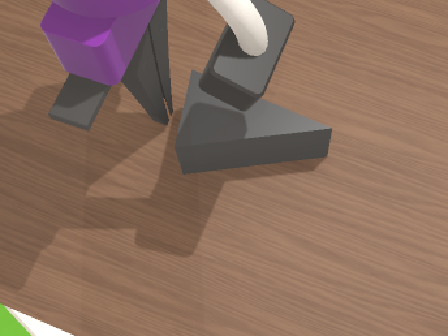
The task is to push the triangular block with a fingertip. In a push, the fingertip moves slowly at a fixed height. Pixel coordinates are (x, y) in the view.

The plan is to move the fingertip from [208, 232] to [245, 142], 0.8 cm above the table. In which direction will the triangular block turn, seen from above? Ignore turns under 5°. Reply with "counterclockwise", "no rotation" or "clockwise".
counterclockwise
